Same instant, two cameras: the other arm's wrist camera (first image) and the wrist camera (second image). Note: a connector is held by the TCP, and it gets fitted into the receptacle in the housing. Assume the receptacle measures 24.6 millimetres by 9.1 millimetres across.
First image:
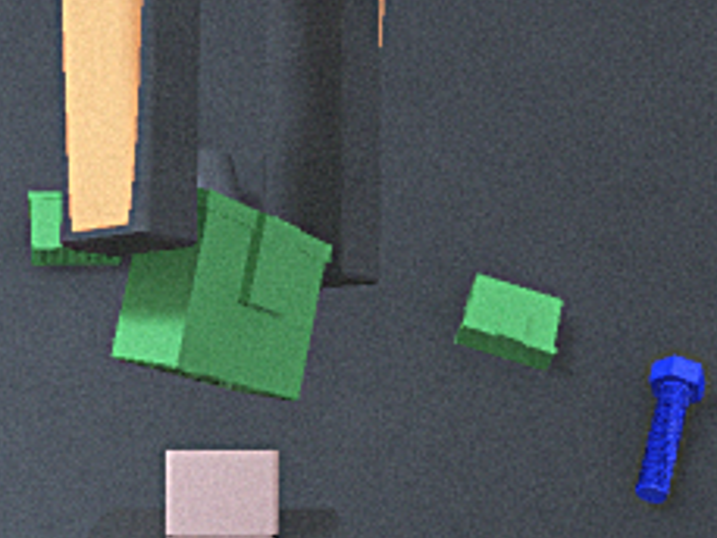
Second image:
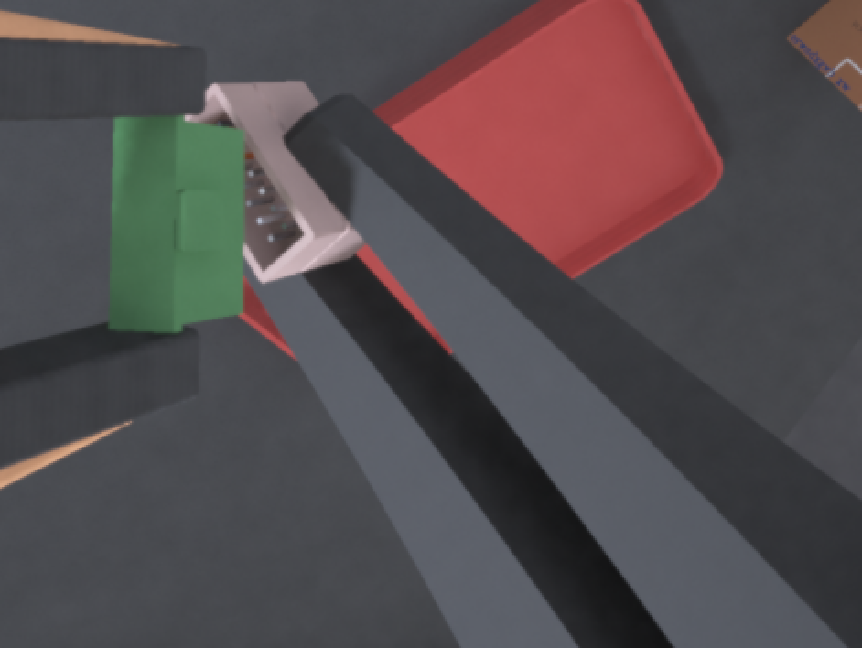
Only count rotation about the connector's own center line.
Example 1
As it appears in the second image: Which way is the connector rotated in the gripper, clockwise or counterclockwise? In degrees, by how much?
counterclockwise, 4°
